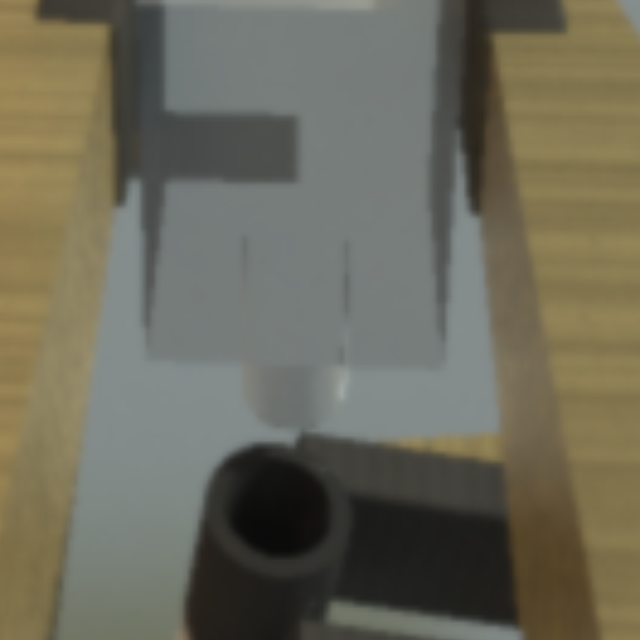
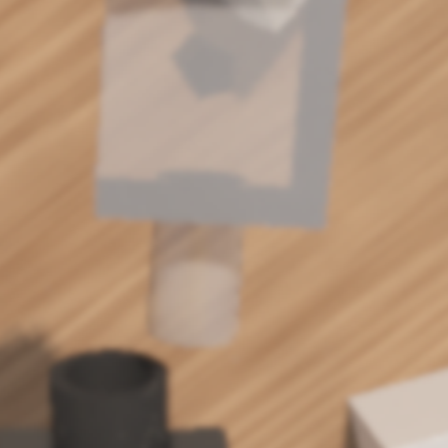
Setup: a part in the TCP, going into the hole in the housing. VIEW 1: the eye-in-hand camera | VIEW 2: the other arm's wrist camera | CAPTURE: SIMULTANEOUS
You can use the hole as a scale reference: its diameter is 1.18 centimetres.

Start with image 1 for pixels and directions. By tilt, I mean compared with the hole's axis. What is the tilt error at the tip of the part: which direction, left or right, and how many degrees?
Right, 8°
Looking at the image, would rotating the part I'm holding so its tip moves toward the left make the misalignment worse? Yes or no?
No
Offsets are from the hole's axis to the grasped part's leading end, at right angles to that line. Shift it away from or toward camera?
Toward
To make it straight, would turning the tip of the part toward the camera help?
No
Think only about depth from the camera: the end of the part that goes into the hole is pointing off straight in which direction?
Toward the camera
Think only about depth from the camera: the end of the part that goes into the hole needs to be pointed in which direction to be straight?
Away from the camera
